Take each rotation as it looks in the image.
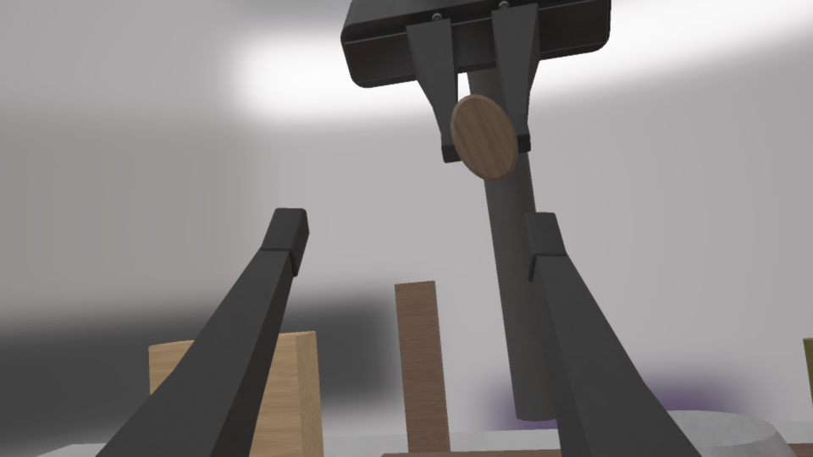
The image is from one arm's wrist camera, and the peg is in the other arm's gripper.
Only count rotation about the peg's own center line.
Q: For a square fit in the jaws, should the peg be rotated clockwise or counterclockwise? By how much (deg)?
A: Clockwise, 17°
